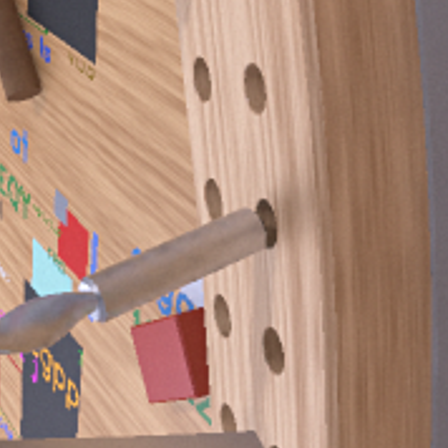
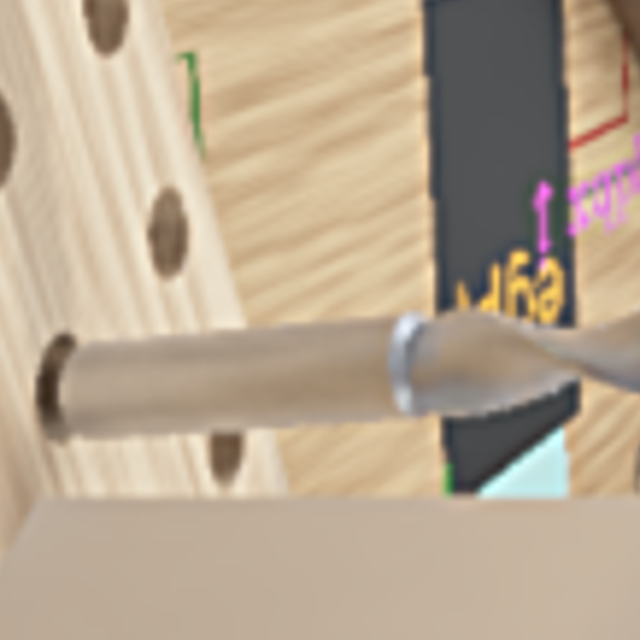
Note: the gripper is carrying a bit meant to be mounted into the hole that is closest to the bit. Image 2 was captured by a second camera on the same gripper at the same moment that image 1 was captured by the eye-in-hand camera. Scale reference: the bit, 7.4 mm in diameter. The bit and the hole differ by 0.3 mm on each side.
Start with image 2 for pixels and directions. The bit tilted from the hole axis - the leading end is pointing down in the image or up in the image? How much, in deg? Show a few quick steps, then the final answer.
Leading end at (85, 391)
30 mm back along its center line: (420, 364)
If it were straight, that would be at (463, 379)
The difference has a component of 16.1 px up in the image
At about 14.2 px/mm, that's 16.1 / 14.2 = 1.1 mm
Its back end leans asin(1.1 / 30) = 2° that way, so its leading end points down in the image
So: 2° down
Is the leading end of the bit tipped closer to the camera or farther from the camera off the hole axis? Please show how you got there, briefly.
If it were straight, the bit would be seen about 62° from end-on
It's seen about 49° from end-on
Its back end leans 62 - 49 = 13° closer to the camera, so its leading end points farther from the camera
So: farther
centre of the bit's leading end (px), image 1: (255, 227)
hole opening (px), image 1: (265, 223)
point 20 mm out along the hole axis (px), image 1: (148, 246)
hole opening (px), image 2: (63, 388)
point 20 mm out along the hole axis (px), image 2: (311, 380)
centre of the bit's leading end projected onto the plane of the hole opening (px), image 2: (59, 392)
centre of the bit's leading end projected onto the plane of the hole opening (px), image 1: (267, 224)
